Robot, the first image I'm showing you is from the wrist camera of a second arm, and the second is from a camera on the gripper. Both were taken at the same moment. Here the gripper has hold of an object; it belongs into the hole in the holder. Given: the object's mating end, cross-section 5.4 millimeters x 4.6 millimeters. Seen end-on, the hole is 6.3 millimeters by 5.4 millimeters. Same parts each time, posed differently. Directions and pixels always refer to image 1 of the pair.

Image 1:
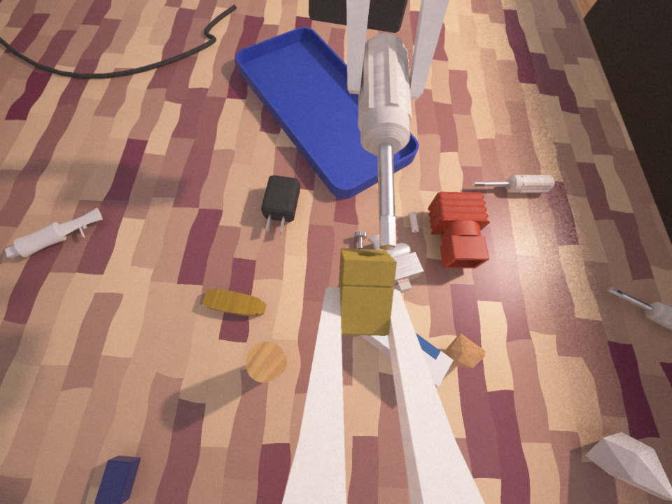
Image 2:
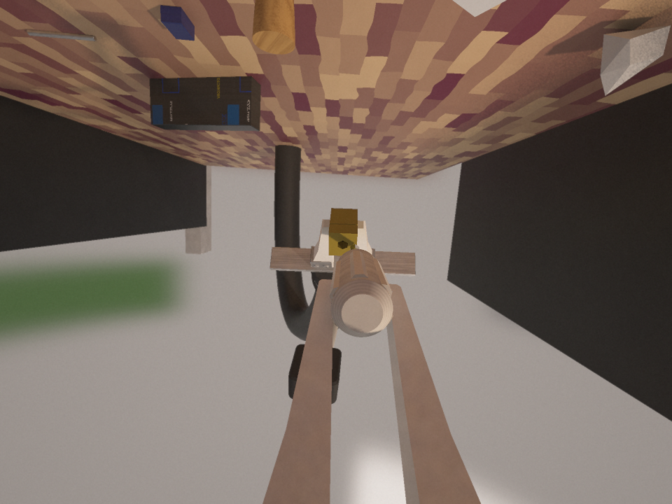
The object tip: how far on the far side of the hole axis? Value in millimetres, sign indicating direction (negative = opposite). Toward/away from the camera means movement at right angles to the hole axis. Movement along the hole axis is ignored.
1.0

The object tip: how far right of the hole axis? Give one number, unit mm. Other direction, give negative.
6.3

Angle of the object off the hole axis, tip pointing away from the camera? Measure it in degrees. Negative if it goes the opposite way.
-29
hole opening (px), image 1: (366, 254)
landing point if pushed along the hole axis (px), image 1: (386, 255)

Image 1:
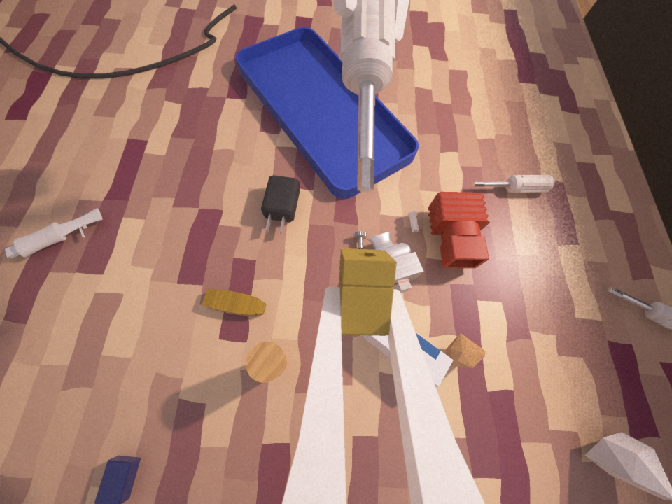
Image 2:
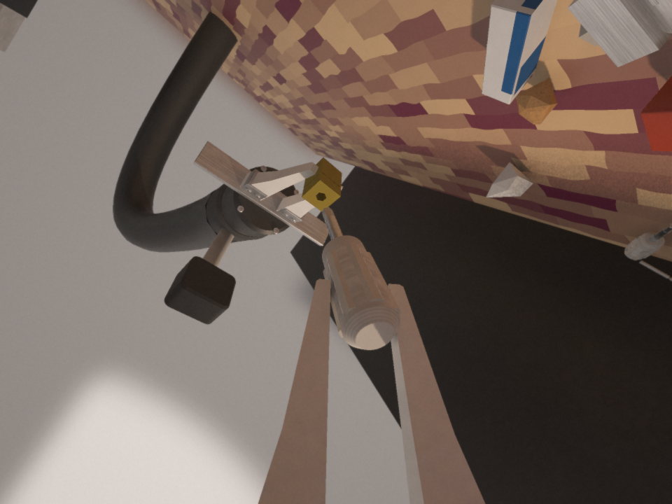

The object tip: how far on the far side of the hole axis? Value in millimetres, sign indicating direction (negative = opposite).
7.6

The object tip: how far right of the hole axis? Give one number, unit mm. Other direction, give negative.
-2.0

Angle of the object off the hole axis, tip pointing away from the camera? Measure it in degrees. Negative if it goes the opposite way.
-20
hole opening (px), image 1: (366, 254)
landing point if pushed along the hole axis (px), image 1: (360, 249)
